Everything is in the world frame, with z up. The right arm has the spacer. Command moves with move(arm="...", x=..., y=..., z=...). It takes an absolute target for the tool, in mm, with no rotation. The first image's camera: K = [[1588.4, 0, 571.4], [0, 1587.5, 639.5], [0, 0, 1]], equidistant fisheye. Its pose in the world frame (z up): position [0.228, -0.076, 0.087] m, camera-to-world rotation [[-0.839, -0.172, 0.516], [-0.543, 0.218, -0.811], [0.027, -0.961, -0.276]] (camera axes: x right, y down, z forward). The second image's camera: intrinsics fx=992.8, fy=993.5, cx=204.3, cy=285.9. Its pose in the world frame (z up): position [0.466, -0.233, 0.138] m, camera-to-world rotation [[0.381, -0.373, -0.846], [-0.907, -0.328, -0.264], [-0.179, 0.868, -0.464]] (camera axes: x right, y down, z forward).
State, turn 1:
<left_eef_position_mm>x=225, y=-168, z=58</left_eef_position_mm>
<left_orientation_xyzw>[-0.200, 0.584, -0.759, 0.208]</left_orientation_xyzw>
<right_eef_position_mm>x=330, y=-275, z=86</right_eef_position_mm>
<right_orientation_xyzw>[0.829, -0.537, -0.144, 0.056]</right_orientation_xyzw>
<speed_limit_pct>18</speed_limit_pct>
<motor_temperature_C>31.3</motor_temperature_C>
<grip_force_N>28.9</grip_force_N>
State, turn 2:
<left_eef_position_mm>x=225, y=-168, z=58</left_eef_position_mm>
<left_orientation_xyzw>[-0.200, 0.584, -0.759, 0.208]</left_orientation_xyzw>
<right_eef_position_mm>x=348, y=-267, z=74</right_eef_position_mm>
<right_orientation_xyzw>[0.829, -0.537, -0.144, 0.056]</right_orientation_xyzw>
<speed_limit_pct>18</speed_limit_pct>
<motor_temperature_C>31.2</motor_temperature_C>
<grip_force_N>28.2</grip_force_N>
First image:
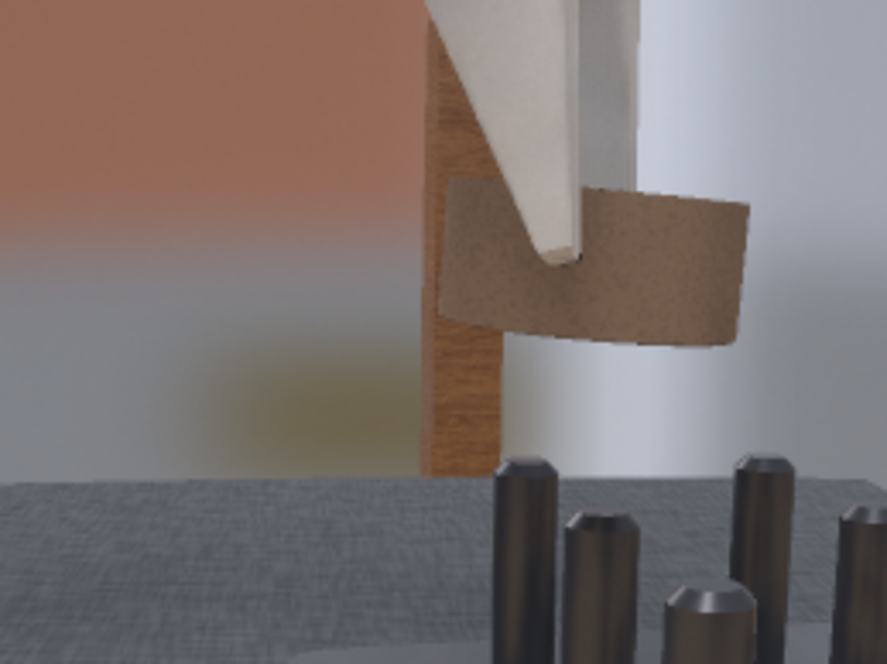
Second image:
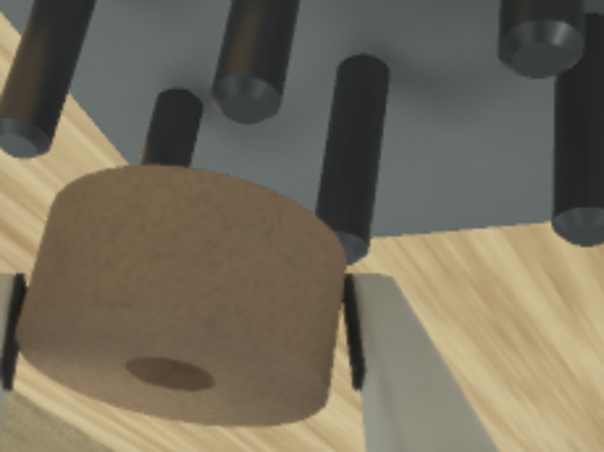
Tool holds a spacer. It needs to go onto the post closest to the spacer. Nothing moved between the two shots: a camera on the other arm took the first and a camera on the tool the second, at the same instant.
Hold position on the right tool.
move(arm="right", x=348, y=-267, z=74)
